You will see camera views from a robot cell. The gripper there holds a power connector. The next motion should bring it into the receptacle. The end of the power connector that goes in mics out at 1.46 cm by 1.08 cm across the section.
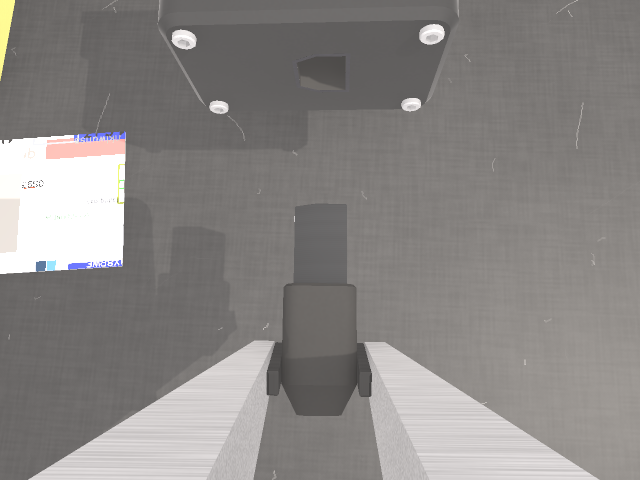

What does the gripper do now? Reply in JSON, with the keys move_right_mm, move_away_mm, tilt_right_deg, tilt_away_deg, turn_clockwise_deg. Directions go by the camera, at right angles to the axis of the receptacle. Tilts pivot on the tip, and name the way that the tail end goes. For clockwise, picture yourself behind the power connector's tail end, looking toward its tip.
{"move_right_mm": 0.0, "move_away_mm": 0.0, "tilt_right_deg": 0, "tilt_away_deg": 0, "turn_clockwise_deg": -2}

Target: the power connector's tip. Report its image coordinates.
(320, 212)

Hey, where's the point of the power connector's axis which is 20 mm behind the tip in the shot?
(319, 303)

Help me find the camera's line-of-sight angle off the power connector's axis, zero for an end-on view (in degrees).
75.1

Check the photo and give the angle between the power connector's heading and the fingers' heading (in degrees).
72.1

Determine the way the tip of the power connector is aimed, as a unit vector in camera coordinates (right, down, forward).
[0.01, -0.98, 0.20]

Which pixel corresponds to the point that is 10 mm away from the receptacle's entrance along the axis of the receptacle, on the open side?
(321, 113)

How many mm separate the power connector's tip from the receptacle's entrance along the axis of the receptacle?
33.5 mm

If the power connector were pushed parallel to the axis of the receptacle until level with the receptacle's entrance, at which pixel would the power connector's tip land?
(321, 74)

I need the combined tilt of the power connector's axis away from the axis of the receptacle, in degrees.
0.0
